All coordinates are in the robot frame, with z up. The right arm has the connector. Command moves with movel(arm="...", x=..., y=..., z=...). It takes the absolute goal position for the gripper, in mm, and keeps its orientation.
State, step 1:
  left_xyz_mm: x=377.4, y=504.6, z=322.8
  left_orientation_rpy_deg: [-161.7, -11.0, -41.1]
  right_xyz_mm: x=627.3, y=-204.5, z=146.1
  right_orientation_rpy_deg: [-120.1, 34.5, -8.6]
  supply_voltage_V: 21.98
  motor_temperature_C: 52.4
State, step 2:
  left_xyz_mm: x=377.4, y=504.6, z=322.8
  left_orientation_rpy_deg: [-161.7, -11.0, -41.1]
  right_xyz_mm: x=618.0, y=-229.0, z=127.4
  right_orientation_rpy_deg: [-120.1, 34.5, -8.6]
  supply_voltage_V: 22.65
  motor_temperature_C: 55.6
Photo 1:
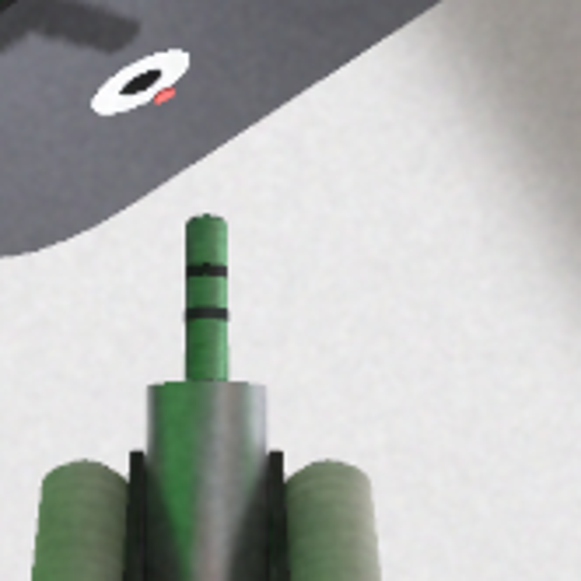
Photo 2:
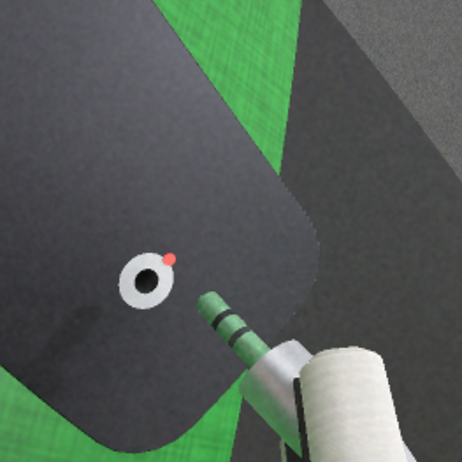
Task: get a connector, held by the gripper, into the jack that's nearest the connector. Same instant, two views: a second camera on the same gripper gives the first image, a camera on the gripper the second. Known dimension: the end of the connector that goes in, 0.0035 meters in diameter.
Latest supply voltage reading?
22.65 V
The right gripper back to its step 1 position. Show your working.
Now at x=618.0, y=-229.0, z=127.4
Move by x=9.3, y=24.5, z=18.7
x: 618.0 + 9.3 = 627.3
y: -229.0 + 24.5 = -204.5
z: 127.4 + 18.7 = 146.1
Final answer: movel(arm="right", x=627.3, y=-204.5, z=146.1)
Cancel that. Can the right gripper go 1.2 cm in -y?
movel(arm="right", x=618.0, y=-241.0, z=127.4)
